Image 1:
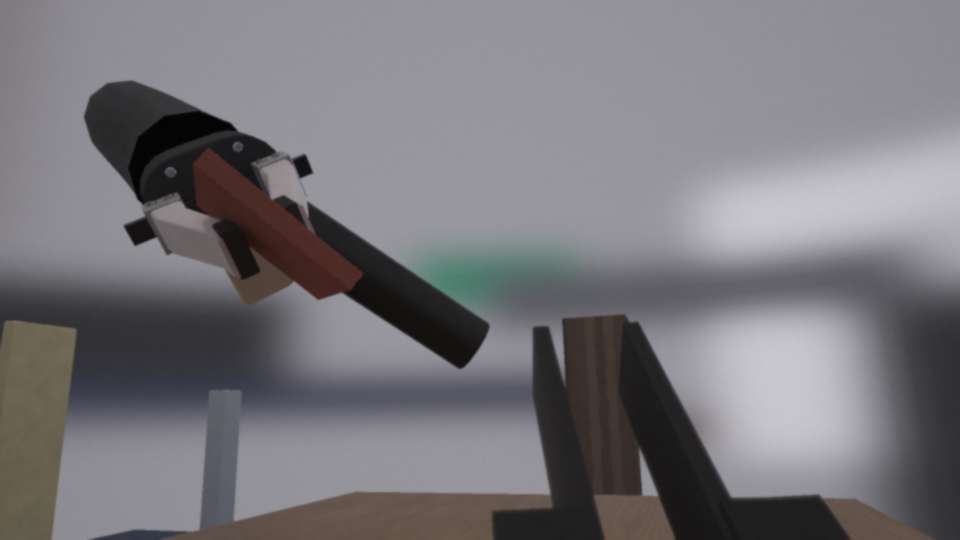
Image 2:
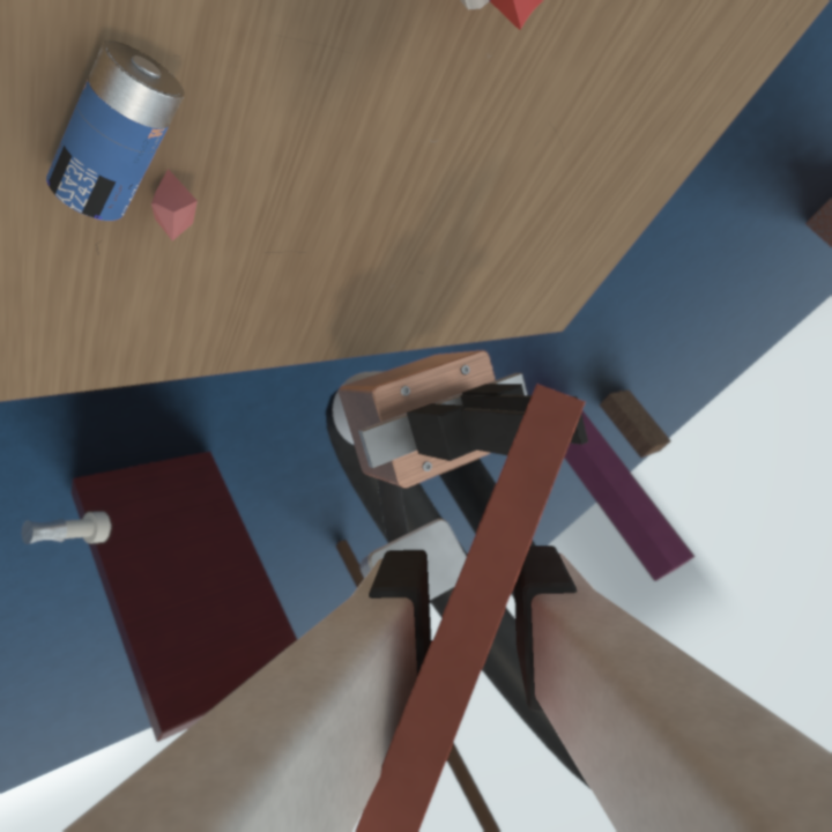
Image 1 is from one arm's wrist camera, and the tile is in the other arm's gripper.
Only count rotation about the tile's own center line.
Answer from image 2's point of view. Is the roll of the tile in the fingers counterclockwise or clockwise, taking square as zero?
Clockwise
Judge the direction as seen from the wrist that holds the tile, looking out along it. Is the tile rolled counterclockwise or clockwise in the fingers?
Clockwise
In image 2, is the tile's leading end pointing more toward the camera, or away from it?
Away
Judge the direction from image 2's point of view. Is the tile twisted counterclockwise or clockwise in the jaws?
Clockwise
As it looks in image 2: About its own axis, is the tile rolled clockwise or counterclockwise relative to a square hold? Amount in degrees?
Clockwise, 25°
